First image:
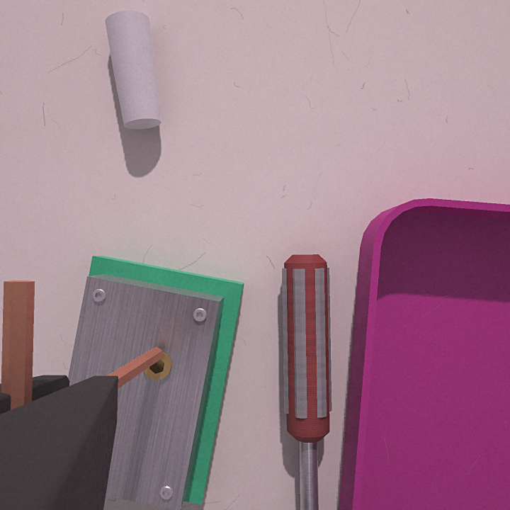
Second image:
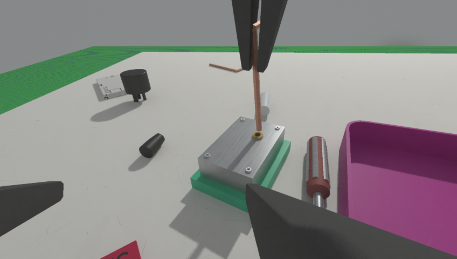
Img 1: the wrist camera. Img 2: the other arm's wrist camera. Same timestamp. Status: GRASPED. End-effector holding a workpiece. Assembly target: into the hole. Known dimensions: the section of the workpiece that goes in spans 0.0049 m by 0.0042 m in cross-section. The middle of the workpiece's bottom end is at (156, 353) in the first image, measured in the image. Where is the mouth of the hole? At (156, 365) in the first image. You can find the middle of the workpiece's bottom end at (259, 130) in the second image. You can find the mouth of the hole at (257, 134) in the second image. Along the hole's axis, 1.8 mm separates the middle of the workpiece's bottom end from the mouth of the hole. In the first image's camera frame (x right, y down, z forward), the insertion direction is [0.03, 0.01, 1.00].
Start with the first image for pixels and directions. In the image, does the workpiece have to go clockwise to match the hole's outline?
Yes.

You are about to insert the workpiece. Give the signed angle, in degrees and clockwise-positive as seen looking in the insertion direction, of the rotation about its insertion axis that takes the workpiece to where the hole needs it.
+9.4°

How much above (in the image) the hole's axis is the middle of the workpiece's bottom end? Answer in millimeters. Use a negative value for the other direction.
4

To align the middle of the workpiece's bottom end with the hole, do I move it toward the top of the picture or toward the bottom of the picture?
down

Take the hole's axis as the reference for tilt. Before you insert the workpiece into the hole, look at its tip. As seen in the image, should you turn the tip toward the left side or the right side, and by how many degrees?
The left side, 4.6 degrees

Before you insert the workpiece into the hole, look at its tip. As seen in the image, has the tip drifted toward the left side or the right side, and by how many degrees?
The right side, 4.6 degrees
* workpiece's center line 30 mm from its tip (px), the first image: (122, 375)
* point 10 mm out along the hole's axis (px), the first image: (149, 372)
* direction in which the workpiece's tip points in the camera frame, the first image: [0.11, 0.01, 0.99]
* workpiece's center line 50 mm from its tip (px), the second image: (256, 73)
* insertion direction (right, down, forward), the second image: [0.05, 0.84, 0.54]
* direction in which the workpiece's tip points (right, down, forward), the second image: [0.12, 0.85, 0.52]
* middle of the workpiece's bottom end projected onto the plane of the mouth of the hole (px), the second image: (259, 131)
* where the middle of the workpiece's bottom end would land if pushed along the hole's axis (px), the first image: (157, 352)

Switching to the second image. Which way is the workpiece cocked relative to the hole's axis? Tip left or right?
right

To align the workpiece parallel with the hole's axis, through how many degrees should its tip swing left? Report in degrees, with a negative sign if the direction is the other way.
4.5
